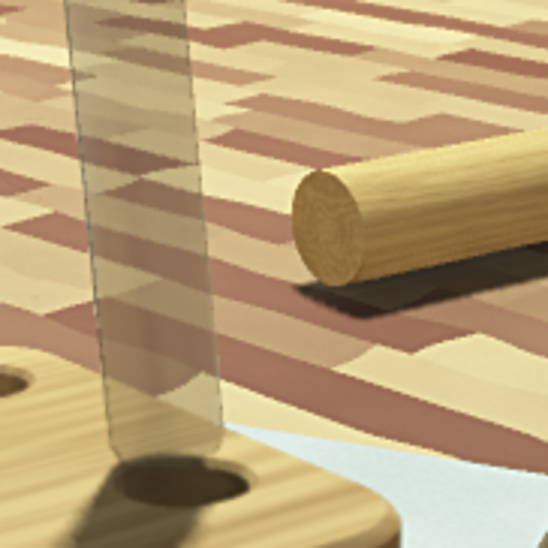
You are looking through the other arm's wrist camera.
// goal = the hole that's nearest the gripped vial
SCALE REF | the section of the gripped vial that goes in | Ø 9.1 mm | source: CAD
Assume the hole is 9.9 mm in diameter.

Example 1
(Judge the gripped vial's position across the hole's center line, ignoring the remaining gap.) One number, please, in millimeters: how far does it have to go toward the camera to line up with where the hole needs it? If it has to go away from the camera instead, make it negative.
+3 mm
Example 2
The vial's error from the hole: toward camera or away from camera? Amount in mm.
Away from camera, 3 mm.
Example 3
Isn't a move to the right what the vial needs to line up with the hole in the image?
Yes
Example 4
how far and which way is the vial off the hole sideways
1 mm left
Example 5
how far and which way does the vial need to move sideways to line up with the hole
1 mm right
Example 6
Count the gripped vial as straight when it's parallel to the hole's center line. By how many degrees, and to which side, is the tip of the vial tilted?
3° to the right
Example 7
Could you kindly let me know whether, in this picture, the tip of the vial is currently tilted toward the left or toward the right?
The tip is tilted toward the right.
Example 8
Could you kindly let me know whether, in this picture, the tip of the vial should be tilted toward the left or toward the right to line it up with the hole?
The tip should be tilted toward the left.
